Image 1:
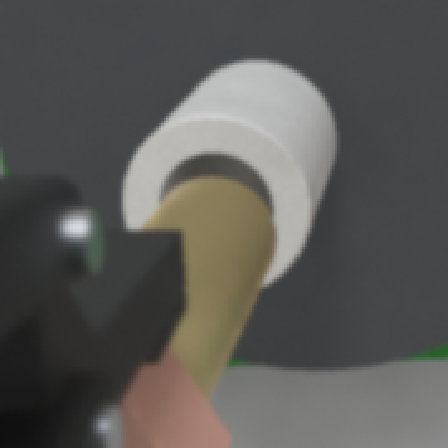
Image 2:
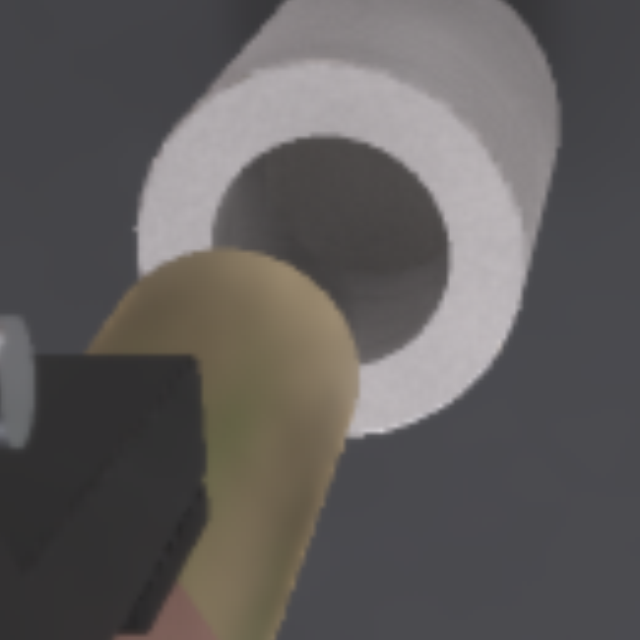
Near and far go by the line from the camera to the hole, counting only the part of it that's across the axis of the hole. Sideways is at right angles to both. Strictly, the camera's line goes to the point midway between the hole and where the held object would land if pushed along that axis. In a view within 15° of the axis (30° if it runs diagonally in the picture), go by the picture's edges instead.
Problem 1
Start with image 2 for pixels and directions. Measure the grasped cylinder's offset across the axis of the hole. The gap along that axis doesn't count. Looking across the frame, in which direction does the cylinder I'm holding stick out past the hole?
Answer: To the left.
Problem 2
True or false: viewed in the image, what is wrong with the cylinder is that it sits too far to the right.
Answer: False
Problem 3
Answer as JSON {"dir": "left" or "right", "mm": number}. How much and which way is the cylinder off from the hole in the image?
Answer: {"dir": "left", "mm": 2.5}
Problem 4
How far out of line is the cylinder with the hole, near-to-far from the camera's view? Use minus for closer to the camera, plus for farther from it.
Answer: +4.6 mm
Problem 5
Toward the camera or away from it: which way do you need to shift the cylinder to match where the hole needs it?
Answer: Toward
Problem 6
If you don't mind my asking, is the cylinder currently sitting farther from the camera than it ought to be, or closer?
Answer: farther
